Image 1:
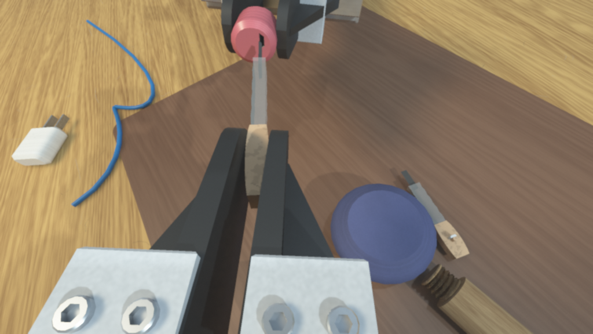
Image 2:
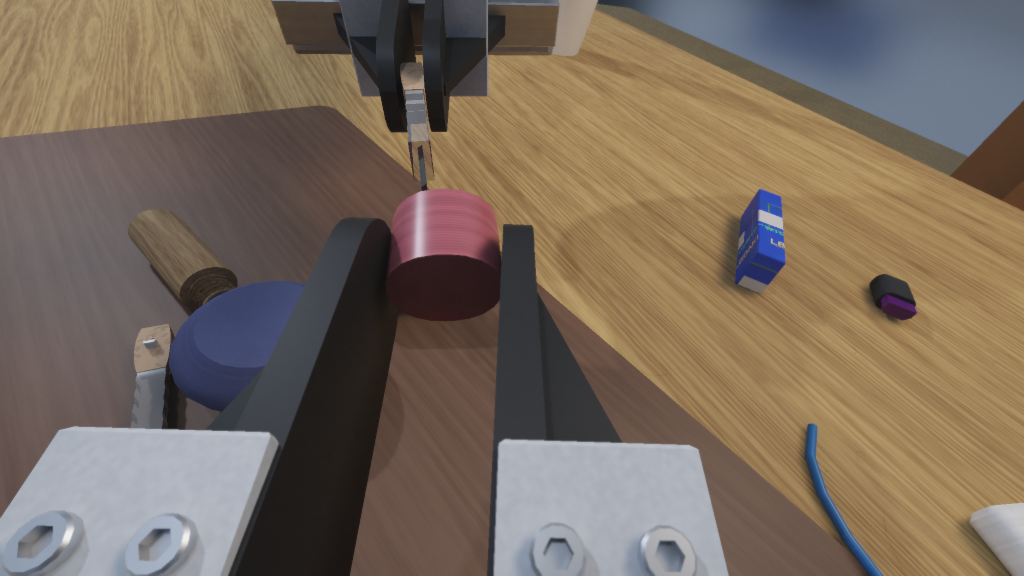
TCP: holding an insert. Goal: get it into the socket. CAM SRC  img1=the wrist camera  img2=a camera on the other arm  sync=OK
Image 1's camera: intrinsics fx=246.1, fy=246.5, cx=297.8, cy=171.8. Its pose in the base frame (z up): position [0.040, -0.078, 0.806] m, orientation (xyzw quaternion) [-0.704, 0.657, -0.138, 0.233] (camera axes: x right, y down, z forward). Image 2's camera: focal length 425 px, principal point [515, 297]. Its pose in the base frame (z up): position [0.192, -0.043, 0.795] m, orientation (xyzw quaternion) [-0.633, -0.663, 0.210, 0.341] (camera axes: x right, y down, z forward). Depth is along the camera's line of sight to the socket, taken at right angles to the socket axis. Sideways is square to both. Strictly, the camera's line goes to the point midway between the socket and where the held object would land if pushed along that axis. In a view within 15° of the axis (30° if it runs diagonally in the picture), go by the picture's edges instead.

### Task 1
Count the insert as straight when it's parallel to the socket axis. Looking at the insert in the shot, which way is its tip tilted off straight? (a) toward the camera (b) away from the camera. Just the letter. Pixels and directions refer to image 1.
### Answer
a
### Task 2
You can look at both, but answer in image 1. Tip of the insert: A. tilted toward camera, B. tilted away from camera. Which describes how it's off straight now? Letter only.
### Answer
A
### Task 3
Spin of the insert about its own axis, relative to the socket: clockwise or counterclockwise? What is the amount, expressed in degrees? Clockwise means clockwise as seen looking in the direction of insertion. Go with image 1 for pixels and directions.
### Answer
0°
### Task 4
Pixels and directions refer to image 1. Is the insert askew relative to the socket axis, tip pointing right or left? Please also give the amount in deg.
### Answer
9° left
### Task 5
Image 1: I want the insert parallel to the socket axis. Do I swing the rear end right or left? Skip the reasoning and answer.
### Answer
Left
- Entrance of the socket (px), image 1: [261, 41]
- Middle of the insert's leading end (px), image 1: [260, 46]
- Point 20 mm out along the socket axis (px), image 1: [254, 67]
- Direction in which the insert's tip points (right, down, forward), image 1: [-0.07, -0.87, 0.50]
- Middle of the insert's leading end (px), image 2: [425, 194]
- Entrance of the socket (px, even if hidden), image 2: [424, 212]
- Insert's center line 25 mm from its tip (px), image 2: [419, 135]
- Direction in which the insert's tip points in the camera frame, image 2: [0.20, 0.69, -0.70]
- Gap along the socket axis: 5 mm
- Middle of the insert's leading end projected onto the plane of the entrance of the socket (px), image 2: [424, 211]
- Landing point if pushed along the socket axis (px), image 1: [262, 41]
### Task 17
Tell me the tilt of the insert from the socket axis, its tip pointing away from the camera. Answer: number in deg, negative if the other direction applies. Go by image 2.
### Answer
-10
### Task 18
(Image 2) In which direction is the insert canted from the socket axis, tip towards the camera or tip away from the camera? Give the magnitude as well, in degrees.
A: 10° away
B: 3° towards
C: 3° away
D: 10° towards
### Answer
D
